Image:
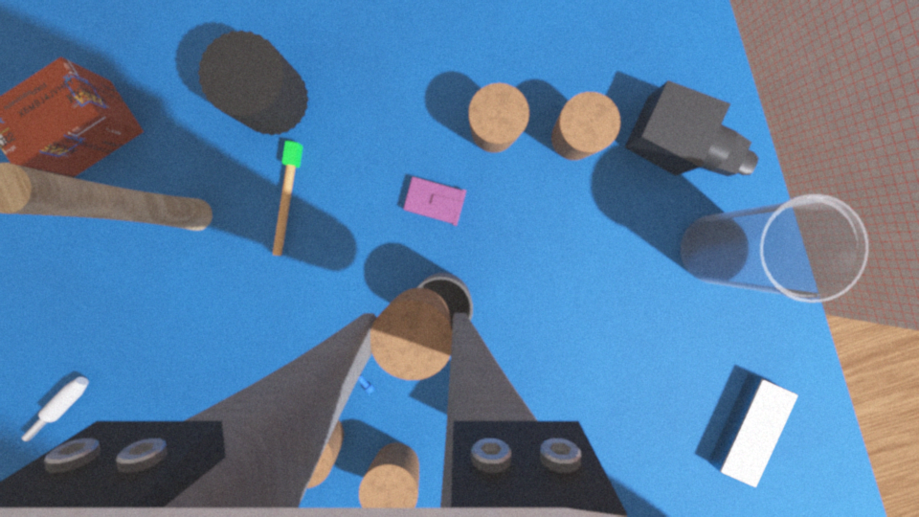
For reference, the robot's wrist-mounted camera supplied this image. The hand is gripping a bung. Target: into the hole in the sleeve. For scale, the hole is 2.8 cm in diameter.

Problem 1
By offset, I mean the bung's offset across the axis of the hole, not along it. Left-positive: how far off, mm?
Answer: 7.7 mm
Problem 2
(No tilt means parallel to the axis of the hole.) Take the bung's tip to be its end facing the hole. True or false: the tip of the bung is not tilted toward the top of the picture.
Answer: False
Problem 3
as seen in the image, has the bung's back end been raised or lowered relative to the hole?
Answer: it's been lowered.
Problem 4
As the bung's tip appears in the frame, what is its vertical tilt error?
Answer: Tip tilted up
